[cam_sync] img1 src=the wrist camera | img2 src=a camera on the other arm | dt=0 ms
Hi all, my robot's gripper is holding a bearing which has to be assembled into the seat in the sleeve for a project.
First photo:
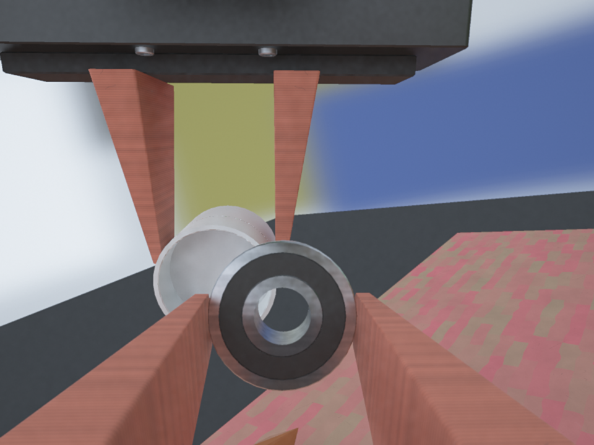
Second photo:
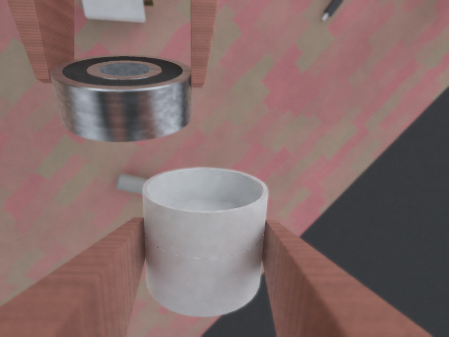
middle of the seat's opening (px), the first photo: (215, 284)
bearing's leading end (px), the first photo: (283, 306)
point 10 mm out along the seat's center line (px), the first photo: (208, 297)
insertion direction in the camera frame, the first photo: [-0.01, -0.23, 0.97]
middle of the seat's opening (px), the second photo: (206, 185)
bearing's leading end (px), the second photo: (130, 113)
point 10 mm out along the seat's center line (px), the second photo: (206, 154)
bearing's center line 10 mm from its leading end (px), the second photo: (126, 77)
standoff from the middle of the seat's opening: 22 mm
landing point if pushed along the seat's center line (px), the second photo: (133, 187)
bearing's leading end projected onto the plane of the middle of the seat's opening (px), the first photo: (284, 276)

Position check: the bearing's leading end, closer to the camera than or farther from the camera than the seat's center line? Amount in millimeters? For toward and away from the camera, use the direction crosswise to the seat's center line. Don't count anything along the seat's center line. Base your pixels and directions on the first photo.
8 mm closer

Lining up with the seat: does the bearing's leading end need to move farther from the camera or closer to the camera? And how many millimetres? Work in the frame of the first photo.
8 mm farther

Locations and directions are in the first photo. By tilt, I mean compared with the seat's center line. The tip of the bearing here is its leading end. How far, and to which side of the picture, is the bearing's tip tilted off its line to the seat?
4° to the right

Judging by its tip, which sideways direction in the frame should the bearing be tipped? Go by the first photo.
Left

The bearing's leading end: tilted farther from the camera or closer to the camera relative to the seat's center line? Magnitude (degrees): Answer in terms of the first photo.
14° farther

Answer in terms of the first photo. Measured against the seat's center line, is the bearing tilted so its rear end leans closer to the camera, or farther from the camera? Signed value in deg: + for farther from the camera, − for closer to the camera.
-14

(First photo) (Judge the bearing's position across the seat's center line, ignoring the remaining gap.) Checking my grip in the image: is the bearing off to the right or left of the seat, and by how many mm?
Right, 20 mm

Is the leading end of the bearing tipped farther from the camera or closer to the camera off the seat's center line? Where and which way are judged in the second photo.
farther

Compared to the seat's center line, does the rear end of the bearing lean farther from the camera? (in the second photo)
no
